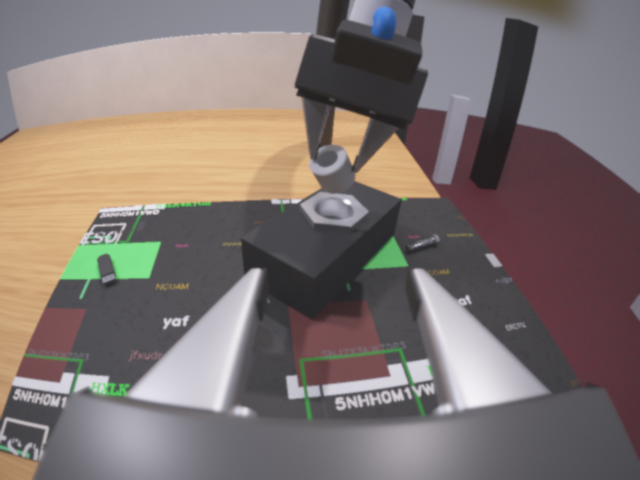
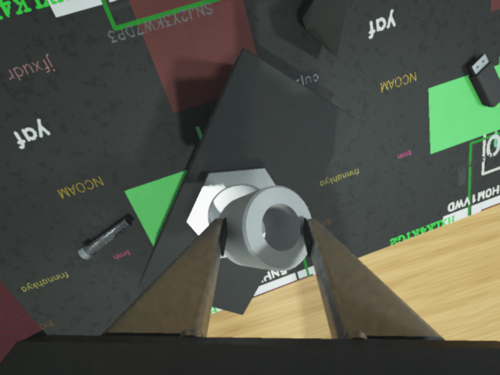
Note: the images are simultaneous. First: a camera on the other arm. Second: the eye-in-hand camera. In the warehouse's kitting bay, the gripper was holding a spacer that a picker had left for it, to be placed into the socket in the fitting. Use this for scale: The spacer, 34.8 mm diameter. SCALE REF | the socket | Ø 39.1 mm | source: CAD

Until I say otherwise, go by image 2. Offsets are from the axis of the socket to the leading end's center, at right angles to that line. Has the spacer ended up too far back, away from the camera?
No
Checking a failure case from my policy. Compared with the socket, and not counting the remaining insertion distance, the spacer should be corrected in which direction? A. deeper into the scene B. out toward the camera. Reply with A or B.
A
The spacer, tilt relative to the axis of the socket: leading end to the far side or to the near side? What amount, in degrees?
20.6 degrees to the far side
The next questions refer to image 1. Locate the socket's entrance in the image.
(334, 207)
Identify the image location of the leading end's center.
(337, 178)
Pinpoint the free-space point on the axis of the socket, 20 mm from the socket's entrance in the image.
(336, 190)
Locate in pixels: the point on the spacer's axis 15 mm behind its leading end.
(332, 168)
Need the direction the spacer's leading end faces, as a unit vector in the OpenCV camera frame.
[0.34, 0.46, 0.82]
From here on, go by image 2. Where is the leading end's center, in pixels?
(249, 230)
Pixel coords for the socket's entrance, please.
(240, 215)
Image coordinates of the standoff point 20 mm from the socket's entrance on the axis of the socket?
(245, 228)
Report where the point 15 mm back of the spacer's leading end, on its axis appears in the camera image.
(264, 228)
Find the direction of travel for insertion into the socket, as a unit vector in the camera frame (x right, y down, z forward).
[-0.18, -0.31, 0.93]
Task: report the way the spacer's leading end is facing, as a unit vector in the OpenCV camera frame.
[-0.48, 0.17, 0.86]
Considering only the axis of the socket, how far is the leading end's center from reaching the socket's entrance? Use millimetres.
36 mm
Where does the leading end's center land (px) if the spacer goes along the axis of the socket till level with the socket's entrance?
(239, 205)
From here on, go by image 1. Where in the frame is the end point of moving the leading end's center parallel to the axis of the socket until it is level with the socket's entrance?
(334, 211)
